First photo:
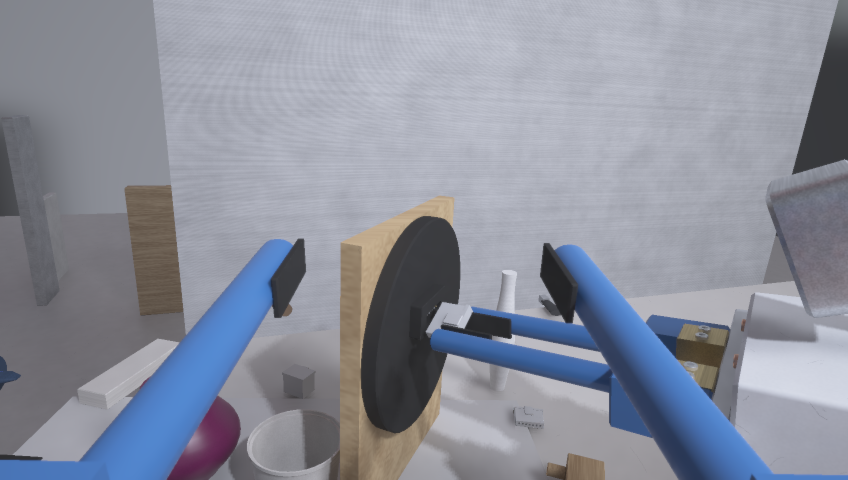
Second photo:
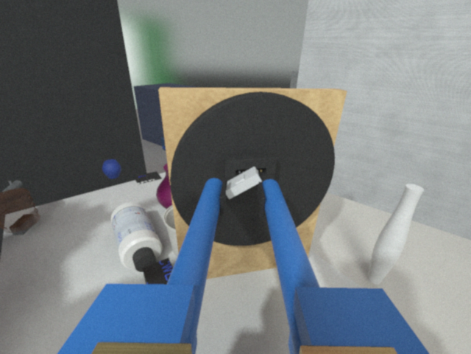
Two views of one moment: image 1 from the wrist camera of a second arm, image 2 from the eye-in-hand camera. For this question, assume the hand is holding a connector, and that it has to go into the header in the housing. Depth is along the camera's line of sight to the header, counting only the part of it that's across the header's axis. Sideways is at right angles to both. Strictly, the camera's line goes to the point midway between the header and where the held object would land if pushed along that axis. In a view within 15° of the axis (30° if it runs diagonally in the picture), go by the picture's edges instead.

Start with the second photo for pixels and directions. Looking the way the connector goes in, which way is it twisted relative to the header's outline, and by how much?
Counterclockwise, 32°

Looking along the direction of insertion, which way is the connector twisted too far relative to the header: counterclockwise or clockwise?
counterclockwise

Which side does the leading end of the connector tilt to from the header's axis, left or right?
right

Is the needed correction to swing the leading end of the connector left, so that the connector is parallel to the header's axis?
yes

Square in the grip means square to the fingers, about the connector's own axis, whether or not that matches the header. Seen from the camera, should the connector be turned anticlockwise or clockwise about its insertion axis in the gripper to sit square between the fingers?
Clockwise

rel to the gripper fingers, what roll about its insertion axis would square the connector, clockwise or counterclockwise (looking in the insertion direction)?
clockwise

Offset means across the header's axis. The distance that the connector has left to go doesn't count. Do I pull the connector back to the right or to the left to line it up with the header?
right

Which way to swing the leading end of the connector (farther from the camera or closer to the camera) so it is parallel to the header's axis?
closer

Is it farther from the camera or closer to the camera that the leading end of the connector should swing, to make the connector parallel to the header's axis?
closer

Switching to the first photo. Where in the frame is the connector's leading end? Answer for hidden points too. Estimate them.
[435, 319]

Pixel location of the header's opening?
[433, 311]

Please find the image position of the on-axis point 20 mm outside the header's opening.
[468, 319]

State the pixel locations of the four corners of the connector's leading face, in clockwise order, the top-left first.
[442, 301], [445, 307], [428, 337], [425, 332]

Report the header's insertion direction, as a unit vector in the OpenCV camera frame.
[-0.92, -0.16, 0.36]

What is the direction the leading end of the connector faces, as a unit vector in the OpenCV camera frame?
[-0.81, -0.07, 0.59]

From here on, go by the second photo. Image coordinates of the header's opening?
[251, 172]

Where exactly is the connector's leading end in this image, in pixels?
[242, 177]

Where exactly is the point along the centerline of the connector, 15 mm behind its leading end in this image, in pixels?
[242, 185]

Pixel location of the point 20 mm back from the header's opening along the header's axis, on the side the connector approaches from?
[259, 187]

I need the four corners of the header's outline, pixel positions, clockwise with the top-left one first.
[235, 169], [266, 167], [265, 175], [235, 177]

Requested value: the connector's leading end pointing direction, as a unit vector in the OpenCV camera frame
[0.00, -0.34, 0.94]

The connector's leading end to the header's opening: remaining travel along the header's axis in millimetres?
3.6 mm

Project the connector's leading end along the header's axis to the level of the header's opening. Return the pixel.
[241, 174]

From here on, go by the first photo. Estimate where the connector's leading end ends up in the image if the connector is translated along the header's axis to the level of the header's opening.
[429, 318]

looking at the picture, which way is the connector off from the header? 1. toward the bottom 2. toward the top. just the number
1

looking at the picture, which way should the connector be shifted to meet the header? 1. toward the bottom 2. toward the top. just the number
2
